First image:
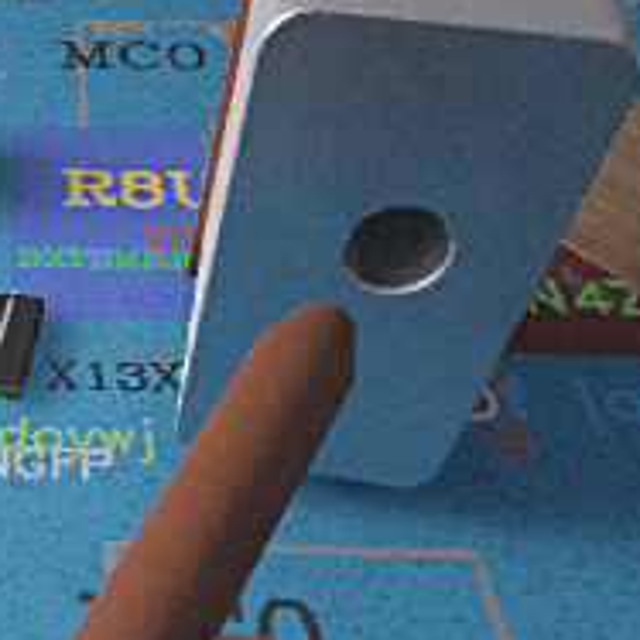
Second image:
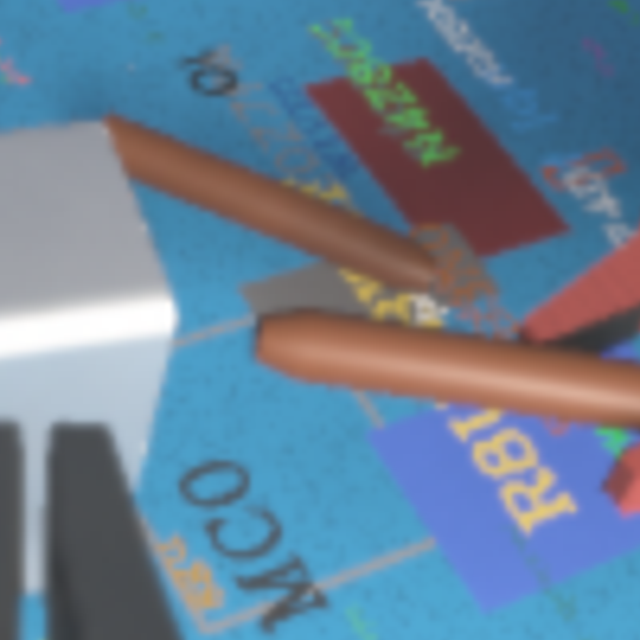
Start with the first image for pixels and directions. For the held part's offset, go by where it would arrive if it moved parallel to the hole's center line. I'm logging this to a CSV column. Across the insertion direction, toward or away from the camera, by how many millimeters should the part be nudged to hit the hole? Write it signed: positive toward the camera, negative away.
-6.0

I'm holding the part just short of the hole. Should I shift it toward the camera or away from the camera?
I should shift it away from the camera.

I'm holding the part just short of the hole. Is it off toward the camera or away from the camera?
It's off toward the camera.

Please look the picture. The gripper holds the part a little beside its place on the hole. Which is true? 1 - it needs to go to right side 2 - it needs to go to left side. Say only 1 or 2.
1

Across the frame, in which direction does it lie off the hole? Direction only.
left

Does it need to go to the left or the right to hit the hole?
right

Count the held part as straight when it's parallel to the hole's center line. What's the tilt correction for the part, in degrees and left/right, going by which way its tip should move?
18° left
